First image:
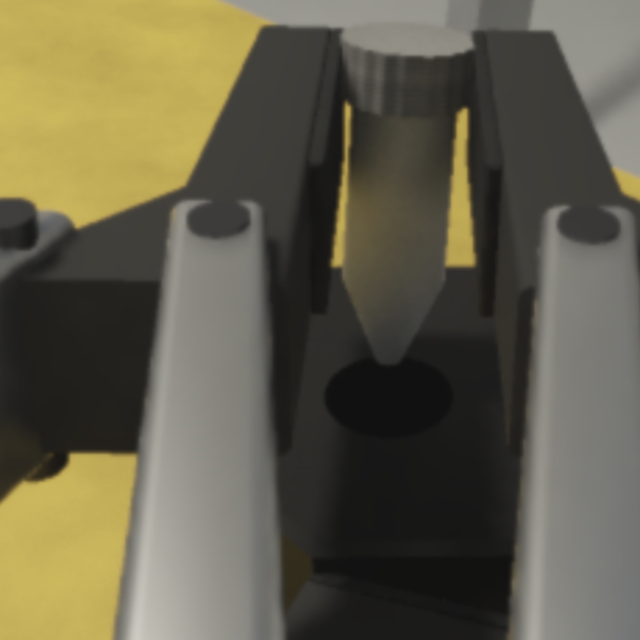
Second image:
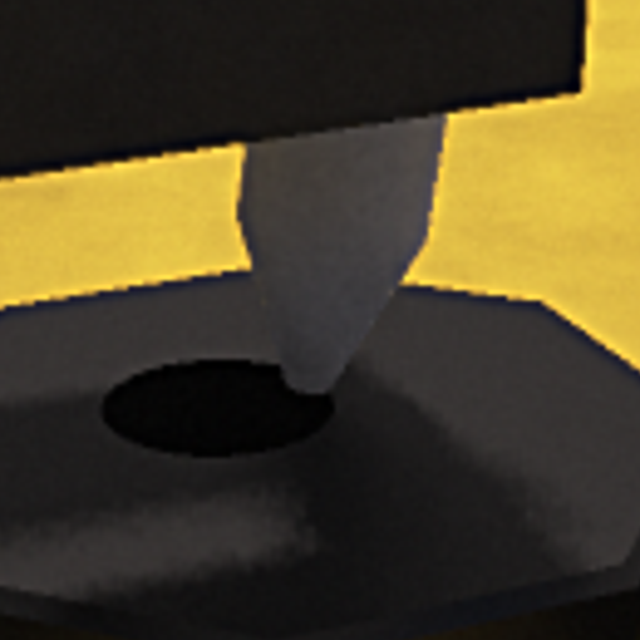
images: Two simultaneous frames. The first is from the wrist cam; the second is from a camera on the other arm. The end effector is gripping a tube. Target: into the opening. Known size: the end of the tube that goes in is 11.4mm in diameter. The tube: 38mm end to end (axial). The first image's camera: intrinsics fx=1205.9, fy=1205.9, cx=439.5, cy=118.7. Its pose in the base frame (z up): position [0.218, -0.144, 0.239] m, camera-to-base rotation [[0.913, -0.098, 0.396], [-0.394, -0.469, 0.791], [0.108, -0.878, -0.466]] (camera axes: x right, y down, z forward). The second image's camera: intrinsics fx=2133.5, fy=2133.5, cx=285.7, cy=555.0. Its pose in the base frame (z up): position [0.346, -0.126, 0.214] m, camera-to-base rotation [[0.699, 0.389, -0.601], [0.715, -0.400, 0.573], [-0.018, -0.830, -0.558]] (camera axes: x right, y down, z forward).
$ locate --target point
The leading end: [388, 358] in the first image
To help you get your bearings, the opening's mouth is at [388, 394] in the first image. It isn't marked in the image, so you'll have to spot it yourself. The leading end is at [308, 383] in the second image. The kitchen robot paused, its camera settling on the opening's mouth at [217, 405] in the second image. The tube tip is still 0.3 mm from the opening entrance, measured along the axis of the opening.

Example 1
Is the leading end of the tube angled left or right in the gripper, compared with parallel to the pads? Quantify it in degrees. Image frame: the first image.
3 degrees left

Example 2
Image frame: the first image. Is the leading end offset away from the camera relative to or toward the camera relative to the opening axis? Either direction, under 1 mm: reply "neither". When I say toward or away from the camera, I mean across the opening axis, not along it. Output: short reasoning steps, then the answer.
The first image: leading end at [388, 358], opening at [388, 394]
The second image: leading end at [308, 383], opening at [217, 405]
Let g be the gap along the axis, d the offset away from the first image's camera, and s the offset to the right in the first image
s ≈ -0.1 mm
In the first image it looks 4.0 mm out along the axis: 0.78 g + 0.62 d = 4.0
In the second image it looks 5.6 mm across the axis (right is positive): 0.94 d + 0.35 s = 5.6
Solving: g = 0.4 mm, d = 6.0 mm
Answer: away

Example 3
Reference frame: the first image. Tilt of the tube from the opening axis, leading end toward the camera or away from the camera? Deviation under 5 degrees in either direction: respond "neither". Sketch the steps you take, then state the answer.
Leading end at [388, 358]
30 mm back along its center line: [404, 107]
If it were straight, that would be at [390, 120]
The difference has a component of 15.7 px away from the camera
At about 4.1 px/mm, that's 15.7 / 4.1 = 3.8 mm
Its rear end leans asin(3.8 / 30) = 7° that way, so its leading end points toward the camera
Answer: toward
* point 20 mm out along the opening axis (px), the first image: [390, 237]
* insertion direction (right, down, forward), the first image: [-0.03, 0.90, 0.43]
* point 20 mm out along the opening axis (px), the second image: [209, 79]
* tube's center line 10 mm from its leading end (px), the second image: [331, 229]
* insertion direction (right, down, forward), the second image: [0.01, 0.88, 0.48]
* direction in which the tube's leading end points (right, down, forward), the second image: [-0.13, 0.87, 0.47]
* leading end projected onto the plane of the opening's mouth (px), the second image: [308, 388]
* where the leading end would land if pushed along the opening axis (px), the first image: [388, 361]

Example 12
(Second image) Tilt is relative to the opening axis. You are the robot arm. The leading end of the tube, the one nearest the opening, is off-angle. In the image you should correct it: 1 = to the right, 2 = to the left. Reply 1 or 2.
1

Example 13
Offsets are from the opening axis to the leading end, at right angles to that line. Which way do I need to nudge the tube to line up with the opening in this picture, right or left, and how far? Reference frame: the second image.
Left, 5.5 mm

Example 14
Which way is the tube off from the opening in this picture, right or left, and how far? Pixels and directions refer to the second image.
Right, 5.5 mm
